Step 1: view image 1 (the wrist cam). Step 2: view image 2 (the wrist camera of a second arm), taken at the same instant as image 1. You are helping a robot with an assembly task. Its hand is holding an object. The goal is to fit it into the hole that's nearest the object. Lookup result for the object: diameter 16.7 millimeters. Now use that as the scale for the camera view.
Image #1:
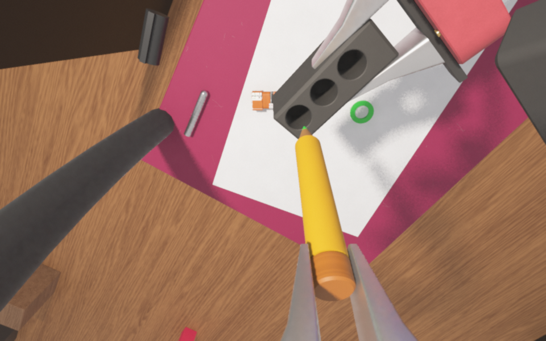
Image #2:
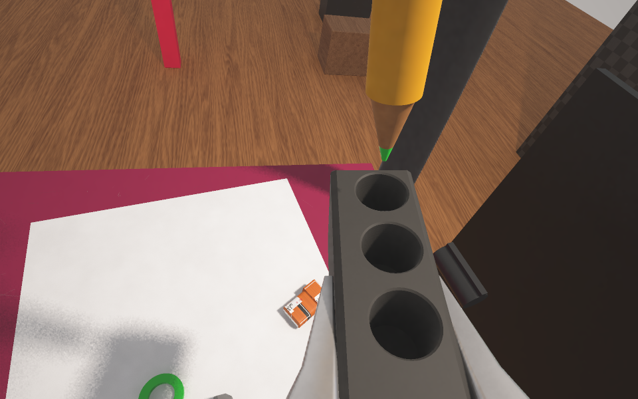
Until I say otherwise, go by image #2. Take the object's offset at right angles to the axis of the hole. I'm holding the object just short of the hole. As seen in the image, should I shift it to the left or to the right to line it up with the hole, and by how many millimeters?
To the right, 1.2 mm

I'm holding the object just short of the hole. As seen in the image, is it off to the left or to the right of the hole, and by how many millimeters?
To the left, 1.2 mm

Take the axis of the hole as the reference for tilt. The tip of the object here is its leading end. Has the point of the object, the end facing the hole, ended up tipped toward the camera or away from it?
Toward the camera

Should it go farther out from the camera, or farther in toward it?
Farther out from the camera, 2.2 mm.

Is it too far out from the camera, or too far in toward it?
Too far in toward the camera, 2.2 mm.

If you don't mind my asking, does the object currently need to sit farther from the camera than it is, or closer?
farther

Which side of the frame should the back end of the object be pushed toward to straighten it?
Right
